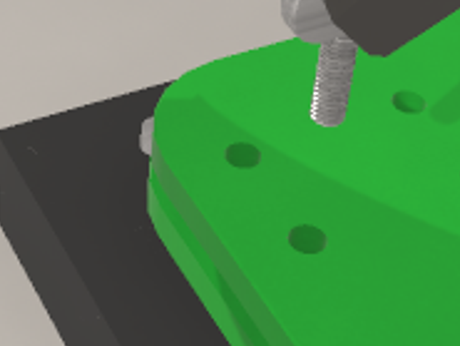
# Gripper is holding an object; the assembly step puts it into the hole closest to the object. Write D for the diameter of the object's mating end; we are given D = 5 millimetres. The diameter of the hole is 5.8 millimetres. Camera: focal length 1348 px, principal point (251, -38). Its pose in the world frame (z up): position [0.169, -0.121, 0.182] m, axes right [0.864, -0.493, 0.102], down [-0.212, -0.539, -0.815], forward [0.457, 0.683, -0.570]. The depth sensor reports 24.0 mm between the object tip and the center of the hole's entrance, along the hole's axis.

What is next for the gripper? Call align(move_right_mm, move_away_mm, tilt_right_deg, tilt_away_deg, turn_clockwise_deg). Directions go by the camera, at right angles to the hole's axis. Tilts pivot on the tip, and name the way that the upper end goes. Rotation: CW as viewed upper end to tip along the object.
align(0.3, 0.1, 0, 0, 0)

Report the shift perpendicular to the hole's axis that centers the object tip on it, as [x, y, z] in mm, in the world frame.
[0.3, -0.1, 0.0]

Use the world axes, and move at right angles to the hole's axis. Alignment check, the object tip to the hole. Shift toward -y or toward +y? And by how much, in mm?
0 mm

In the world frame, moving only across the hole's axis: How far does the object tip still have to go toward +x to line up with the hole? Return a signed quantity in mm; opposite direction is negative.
0

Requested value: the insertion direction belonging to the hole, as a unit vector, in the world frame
[0.00, 0.00, -1.00]

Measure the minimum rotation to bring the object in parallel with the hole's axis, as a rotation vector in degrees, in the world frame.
[0, 0, 0]

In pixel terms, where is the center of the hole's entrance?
(307, 239)

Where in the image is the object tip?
(327, 115)

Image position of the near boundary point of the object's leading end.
(325, 127)

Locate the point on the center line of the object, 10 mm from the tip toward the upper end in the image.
(337, 58)

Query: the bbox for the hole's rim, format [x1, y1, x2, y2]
[287, 224, 327, 254]

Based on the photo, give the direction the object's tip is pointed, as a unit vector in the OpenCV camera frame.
[-0.10, 0.81, 0.57]

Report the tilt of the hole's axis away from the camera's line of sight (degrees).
44°

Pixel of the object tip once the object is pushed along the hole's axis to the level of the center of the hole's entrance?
(305, 239)

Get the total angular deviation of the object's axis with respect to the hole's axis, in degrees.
0°
